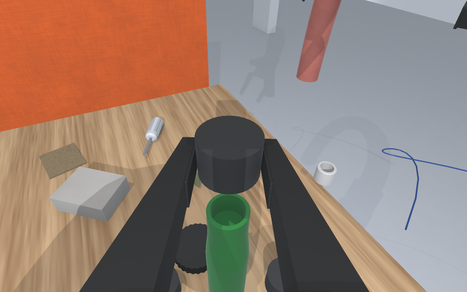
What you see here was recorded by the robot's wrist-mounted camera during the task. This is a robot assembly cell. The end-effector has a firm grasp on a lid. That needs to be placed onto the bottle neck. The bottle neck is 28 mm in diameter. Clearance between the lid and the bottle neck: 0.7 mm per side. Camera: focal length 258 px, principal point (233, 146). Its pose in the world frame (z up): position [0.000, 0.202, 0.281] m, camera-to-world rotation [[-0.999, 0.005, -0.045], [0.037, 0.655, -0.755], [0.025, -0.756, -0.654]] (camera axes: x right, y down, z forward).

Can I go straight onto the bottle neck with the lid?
Yes. It's lined up and straight, so slide it straight on.
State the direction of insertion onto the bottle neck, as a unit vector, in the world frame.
[0.00, 0.00, -1.00]
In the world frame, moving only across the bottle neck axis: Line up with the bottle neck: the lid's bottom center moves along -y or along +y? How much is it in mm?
0 mm
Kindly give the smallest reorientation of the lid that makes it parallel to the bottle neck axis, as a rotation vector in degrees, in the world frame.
[0, 0, 0]
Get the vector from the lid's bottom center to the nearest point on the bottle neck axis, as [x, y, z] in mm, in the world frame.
[0.0, 0.3, 0.0]
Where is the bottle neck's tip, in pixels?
(228, 209)
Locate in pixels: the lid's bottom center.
(229, 170)
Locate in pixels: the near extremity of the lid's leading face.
(228, 194)
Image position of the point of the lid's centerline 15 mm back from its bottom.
(229, 149)
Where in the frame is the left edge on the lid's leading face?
(198, 169)
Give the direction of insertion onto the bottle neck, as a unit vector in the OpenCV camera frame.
[-0.03, 0.76, 0.65]
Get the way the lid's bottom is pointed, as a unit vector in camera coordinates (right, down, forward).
[-0.02, 0.76, 0.65]
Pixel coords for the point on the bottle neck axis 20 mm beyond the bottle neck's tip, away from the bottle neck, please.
(228, 189)
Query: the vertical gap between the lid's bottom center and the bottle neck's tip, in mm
35
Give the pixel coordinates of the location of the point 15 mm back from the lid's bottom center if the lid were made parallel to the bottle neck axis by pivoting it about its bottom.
(229, 149)
